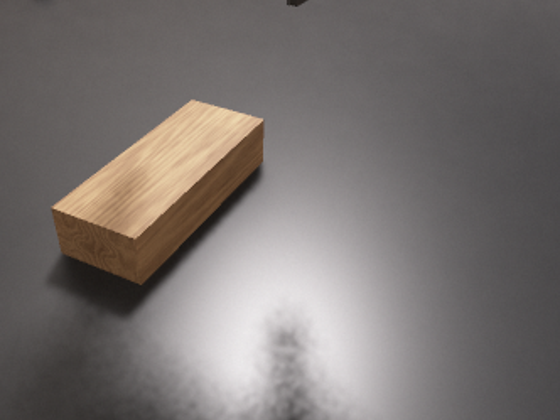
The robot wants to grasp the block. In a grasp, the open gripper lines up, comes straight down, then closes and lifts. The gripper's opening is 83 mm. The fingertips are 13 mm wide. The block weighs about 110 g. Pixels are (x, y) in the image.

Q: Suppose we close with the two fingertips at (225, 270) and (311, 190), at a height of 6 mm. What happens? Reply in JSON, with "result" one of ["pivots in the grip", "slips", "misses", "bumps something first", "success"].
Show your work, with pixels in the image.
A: Way in: clear.
Between the pads: nothing. They close 28 mm to the side of it.
Answer: {"result": "misses"}
